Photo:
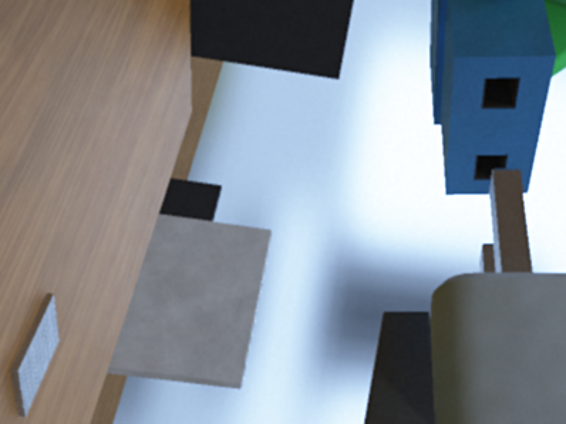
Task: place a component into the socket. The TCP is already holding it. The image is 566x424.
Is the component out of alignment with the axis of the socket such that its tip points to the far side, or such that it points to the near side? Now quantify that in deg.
1.1° to the near side
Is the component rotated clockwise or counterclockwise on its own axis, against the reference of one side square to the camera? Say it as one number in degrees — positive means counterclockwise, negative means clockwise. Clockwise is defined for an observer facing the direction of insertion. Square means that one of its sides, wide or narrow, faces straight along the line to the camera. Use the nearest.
-7.3
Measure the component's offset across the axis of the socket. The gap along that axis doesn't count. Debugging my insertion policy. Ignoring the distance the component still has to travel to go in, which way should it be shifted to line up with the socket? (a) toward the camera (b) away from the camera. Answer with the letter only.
b
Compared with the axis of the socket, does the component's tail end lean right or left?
Left
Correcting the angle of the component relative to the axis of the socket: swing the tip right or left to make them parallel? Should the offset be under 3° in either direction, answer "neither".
neither
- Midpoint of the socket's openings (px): [495, 132]
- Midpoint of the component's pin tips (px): [498, 217]
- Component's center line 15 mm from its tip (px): [506, 314]
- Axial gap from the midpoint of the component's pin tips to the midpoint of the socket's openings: 20.1 mm
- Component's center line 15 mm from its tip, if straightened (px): [509, 313]
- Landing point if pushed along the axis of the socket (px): [485, 113]
